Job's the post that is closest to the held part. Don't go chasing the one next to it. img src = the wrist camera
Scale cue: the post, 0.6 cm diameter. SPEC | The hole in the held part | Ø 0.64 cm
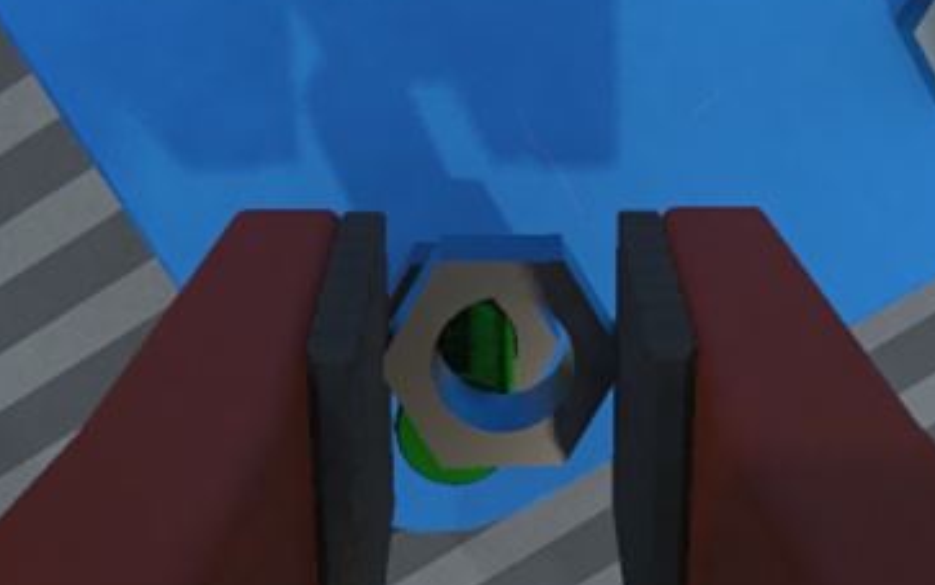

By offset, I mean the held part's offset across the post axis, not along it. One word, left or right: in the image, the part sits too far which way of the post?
right
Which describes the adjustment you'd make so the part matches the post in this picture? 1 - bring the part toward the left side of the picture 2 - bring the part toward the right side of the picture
1
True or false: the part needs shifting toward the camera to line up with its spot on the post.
False
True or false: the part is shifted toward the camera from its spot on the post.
True
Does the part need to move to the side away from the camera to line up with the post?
Yes
